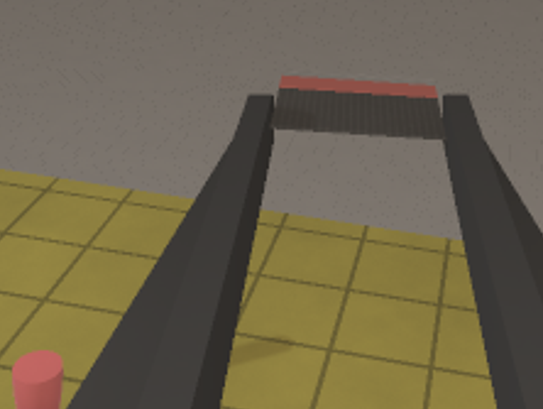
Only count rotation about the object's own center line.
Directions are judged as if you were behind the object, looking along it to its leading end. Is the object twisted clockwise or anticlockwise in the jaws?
Clockwise
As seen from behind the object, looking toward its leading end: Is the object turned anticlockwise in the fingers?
No
